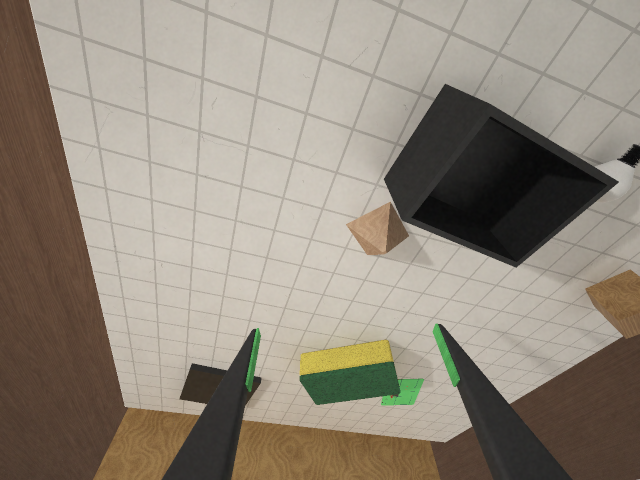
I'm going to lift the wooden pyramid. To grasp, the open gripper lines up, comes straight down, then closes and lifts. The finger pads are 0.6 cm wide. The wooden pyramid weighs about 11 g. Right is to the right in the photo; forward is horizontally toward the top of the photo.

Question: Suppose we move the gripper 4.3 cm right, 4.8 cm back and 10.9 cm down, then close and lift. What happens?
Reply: It slips out of the fingers as they lift.
